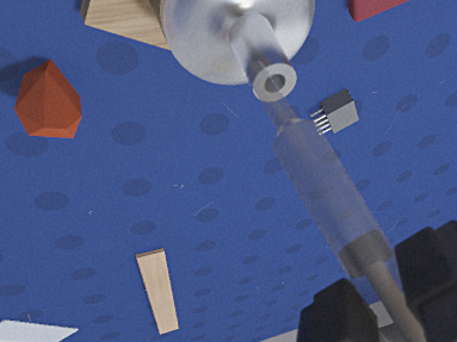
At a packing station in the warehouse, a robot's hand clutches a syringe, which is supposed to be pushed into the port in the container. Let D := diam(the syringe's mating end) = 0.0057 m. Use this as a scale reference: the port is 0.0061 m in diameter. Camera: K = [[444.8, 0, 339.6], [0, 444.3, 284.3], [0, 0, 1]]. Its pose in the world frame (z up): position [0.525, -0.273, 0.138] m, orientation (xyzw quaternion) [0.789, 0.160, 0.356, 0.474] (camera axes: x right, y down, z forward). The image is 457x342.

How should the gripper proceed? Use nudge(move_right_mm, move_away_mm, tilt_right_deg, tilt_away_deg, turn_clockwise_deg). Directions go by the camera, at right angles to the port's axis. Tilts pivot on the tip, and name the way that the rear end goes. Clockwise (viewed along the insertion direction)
nudge(3.0, 10.5, -4, -8, 0)
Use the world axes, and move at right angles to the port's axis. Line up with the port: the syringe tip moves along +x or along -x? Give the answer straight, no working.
+x
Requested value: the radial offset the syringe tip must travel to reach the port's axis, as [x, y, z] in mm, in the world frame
[10.2, -4.1, 0.0]
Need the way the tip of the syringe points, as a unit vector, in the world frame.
[-0.16, 0.03, -0.99]
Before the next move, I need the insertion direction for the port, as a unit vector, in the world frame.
[0.00, 0.00, -1.00]
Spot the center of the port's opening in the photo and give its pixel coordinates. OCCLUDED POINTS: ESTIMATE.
(274,83)
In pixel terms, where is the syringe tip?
(253,68)
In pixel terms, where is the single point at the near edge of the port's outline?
(271,75)
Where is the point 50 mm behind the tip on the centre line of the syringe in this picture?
(359,244)
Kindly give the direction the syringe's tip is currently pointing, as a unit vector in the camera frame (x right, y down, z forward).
[-0.50, -0.85, 0.16]
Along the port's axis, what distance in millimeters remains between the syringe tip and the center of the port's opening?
2.9 mm
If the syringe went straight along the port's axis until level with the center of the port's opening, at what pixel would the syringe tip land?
(249,59)
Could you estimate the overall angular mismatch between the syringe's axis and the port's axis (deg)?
9°
